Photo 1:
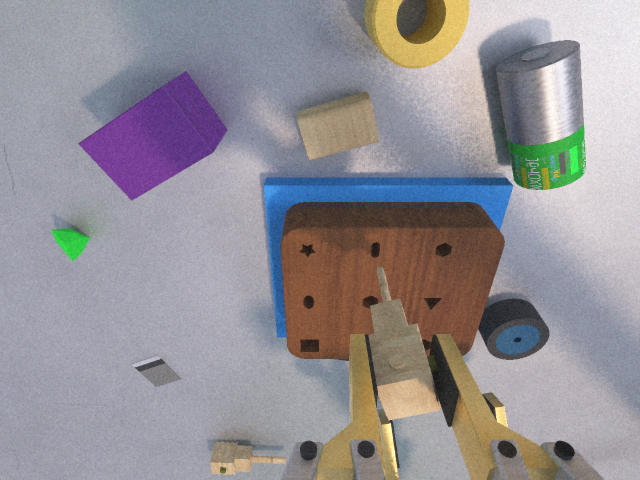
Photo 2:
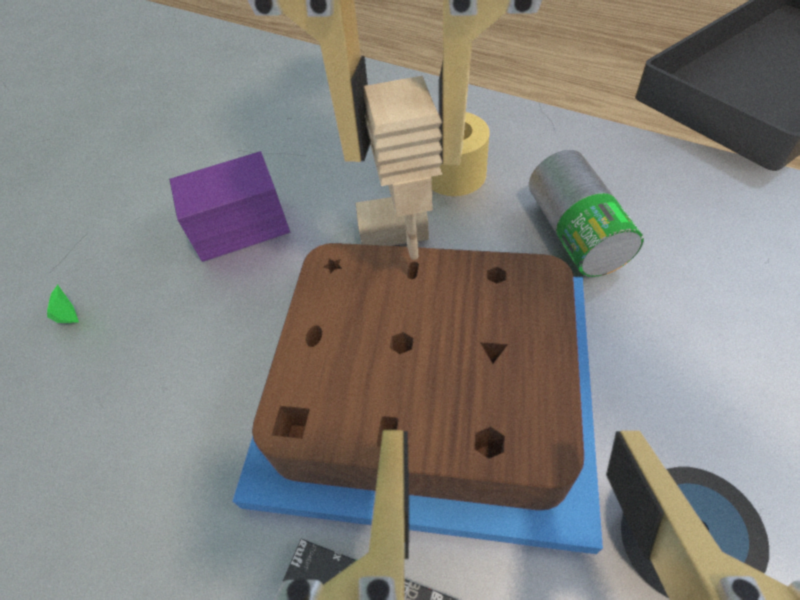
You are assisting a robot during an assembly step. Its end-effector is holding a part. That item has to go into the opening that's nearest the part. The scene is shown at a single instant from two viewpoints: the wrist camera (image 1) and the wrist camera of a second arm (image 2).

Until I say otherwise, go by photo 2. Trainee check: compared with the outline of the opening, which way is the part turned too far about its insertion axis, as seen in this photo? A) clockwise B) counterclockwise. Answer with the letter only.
B
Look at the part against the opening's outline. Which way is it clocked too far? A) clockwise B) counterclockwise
B
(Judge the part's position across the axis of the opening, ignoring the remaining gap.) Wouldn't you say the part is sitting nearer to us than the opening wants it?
Yes
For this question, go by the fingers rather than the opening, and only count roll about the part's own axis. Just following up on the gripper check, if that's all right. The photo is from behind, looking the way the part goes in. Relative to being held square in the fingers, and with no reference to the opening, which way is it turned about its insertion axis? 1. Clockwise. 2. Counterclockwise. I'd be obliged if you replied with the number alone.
2
